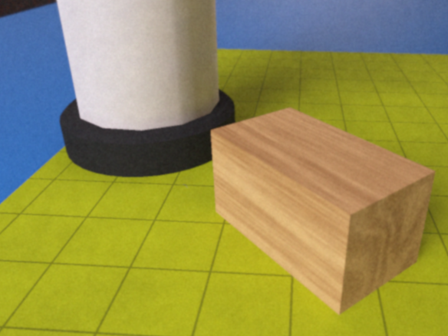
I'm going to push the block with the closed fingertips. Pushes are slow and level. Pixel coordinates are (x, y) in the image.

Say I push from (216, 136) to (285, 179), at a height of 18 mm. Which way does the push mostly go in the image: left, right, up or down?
right

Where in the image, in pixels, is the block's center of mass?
(310, 194)

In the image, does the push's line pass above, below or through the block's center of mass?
Through it

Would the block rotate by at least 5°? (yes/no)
no
